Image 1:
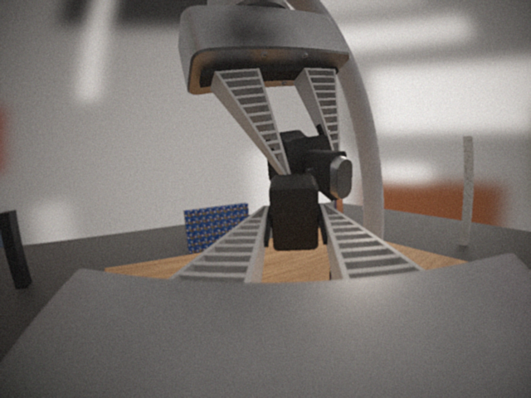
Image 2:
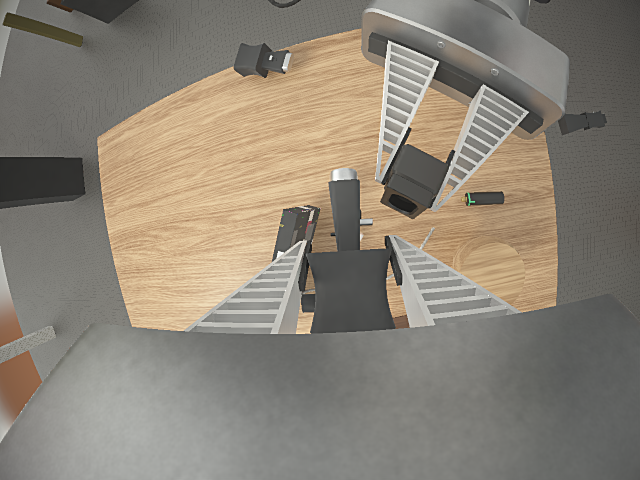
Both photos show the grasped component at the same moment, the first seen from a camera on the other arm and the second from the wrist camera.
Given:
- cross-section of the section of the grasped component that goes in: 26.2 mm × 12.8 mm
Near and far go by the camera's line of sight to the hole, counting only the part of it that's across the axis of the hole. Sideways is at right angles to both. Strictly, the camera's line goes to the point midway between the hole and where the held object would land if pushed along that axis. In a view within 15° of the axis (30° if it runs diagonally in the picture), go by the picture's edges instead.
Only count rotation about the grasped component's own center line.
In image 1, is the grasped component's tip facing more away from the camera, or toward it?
toward
